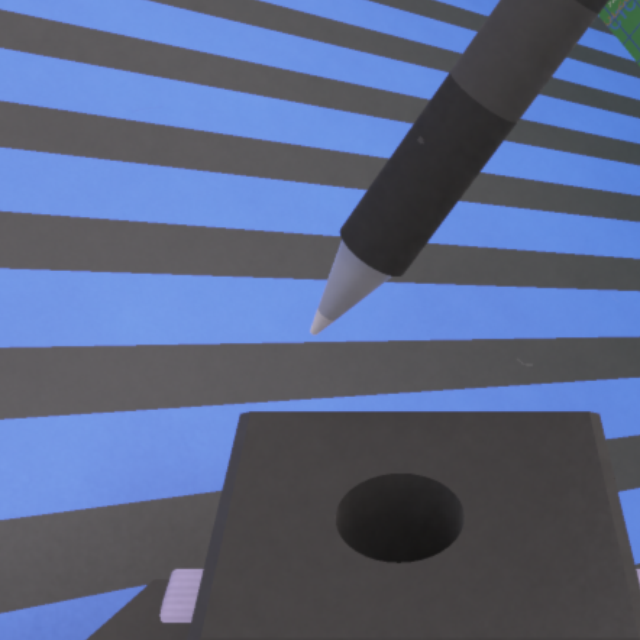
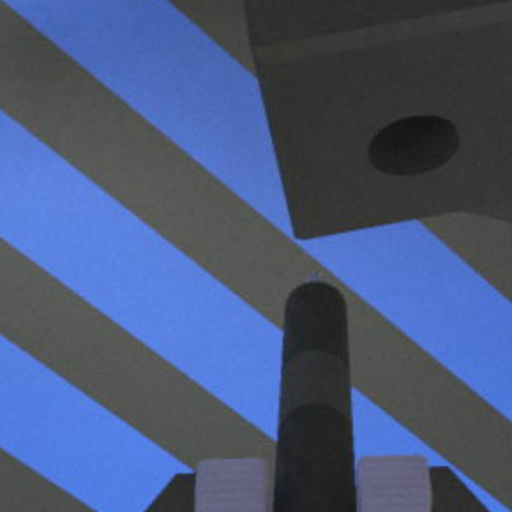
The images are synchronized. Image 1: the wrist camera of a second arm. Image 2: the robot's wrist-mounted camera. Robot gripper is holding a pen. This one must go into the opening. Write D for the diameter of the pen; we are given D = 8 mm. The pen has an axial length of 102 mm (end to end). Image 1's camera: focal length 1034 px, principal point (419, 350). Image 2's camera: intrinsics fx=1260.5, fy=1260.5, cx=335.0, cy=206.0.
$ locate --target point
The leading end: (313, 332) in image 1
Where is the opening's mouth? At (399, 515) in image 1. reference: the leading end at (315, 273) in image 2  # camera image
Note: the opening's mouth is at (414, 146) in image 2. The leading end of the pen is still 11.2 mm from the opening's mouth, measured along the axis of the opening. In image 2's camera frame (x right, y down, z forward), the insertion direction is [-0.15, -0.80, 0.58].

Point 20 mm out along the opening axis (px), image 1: (397, 351)
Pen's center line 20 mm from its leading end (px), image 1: (418, 187)
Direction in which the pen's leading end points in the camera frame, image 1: [-0.56, 0.71, 0.42]
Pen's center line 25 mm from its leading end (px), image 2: (315, 357)
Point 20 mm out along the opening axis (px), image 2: (444, 268)
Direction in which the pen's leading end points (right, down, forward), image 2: [-0.01, -0.34, 0.94]
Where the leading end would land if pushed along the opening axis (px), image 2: (304, 208)
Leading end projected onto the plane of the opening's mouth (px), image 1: (318, 415)
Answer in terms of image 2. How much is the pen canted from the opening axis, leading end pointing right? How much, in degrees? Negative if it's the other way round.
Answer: 2
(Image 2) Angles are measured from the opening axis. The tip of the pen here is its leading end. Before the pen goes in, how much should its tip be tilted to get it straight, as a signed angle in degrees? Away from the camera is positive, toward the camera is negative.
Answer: -34°
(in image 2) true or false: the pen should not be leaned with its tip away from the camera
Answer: true
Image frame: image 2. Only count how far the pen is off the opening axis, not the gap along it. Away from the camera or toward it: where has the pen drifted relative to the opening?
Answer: Away from it
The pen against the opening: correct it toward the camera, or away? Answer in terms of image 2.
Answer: toward the camera
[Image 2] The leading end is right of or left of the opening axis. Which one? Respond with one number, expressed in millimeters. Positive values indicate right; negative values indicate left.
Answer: -17
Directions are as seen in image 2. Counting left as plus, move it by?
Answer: -17 mm
